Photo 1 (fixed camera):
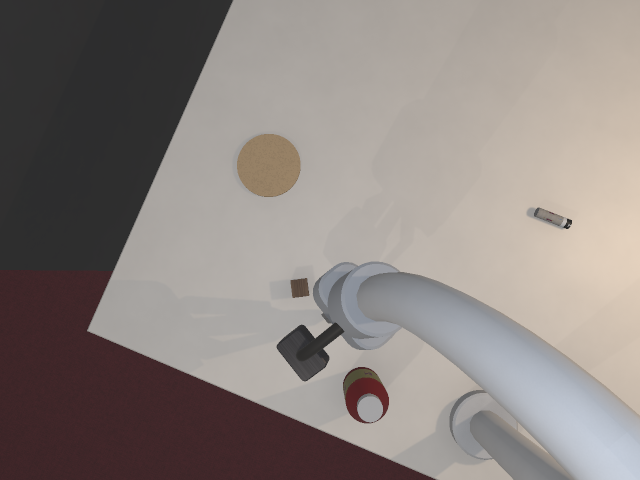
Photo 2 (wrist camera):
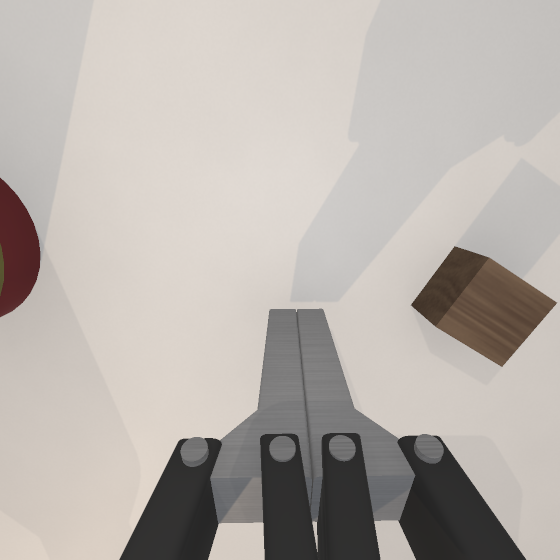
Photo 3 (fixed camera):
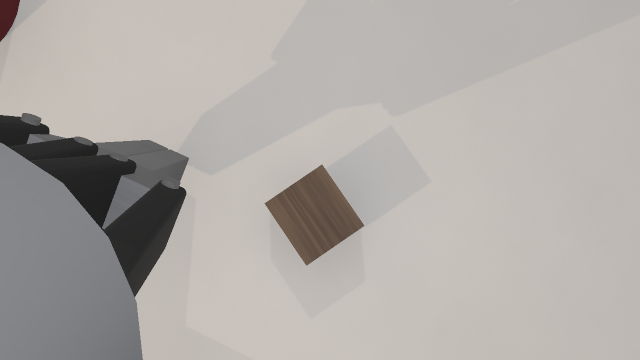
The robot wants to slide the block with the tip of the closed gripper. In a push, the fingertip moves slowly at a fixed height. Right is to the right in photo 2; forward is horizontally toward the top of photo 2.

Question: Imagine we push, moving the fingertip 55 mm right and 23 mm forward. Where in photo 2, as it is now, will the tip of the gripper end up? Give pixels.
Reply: (485, 254)

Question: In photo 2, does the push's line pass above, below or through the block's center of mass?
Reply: Above it

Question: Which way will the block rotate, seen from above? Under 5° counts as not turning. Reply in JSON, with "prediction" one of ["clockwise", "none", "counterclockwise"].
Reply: {"prediction": "clockwise"}

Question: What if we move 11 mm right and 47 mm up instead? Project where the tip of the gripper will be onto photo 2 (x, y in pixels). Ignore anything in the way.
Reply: (377, 438)
